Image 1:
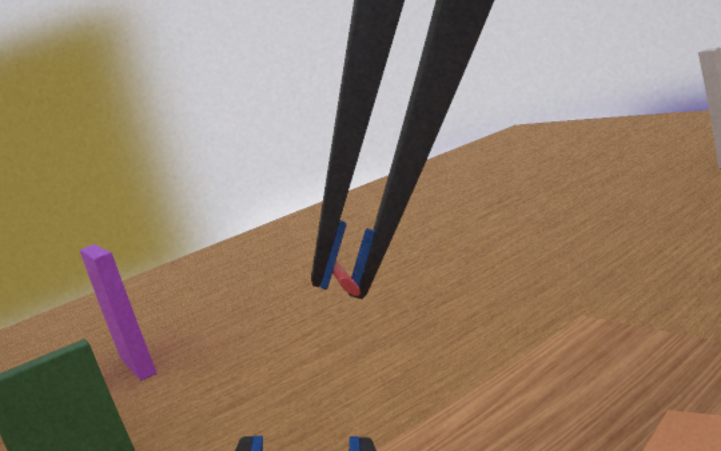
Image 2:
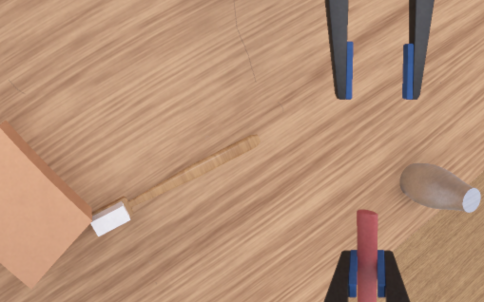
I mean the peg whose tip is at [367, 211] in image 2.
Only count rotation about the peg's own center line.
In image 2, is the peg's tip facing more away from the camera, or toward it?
toward
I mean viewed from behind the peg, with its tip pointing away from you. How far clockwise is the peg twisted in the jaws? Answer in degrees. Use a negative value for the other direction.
-25
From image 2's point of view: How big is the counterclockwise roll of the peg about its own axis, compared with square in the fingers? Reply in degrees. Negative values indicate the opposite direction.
-25
